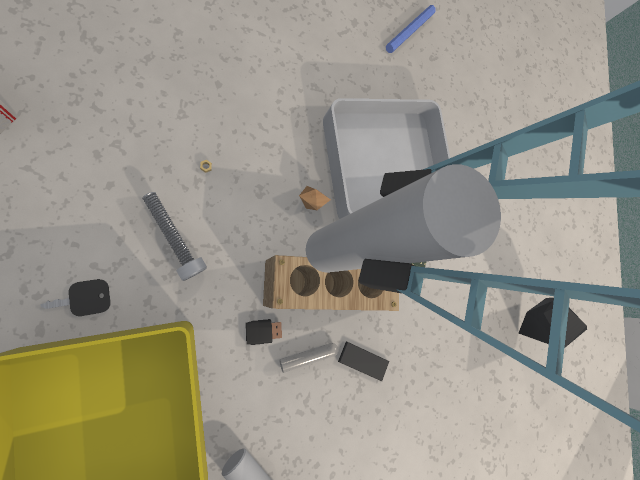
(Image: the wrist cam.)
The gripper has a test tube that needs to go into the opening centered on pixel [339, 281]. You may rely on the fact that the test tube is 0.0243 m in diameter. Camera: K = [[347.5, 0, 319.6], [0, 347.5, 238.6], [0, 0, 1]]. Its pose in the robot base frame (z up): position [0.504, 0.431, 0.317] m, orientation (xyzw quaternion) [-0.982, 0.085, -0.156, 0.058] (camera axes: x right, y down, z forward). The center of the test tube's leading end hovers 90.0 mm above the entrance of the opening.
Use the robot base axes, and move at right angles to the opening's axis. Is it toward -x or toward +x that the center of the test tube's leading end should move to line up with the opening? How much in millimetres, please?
+x, 37.3 mm

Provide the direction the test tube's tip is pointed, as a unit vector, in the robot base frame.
[-0.01, 0.02, -1.00]

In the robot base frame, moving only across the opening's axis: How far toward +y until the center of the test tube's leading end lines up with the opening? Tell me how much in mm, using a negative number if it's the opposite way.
-22.4

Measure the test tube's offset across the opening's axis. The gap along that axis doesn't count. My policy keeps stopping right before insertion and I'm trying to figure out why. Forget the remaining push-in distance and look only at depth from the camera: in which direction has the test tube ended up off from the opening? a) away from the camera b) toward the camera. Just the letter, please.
b

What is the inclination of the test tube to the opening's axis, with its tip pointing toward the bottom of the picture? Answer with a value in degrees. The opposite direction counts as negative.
-1

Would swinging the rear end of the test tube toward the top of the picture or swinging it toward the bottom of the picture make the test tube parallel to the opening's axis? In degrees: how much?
up, 1°

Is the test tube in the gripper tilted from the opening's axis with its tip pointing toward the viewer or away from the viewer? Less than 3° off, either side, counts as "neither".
neither

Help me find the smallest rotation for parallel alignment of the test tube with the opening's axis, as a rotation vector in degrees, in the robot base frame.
[-1, -1, 0]

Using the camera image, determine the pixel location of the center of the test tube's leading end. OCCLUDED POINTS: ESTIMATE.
x=326, y=250

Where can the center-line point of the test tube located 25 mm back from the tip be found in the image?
x=343, y=245

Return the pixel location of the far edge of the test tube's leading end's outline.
x=344, y=247

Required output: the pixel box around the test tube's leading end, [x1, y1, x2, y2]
[307, 231, 344, 270]

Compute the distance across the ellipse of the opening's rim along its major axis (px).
31 px

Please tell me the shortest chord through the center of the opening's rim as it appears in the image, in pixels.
28 px

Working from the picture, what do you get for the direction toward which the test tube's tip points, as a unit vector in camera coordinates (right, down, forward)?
[-0.31, 0.13, 0.94]

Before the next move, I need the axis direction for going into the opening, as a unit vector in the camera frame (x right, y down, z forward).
[-0.30, 0.14, 0.94]

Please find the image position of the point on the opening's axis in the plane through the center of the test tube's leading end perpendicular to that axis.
x=393, y=278
